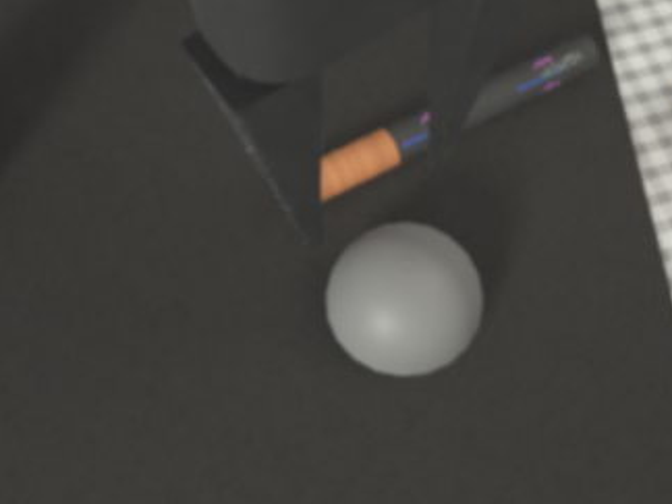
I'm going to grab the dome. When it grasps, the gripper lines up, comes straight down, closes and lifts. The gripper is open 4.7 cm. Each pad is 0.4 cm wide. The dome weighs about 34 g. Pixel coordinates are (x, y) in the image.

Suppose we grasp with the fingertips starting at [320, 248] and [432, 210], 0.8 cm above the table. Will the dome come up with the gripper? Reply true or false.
false
